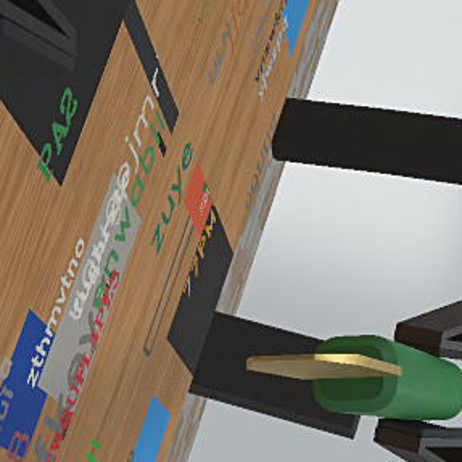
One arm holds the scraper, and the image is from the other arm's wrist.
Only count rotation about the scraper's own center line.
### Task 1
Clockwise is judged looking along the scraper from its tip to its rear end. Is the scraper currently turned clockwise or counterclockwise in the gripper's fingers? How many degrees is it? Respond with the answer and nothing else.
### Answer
counterclockwise, 13°
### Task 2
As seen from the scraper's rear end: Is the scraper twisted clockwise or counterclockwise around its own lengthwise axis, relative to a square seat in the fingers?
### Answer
clockwise
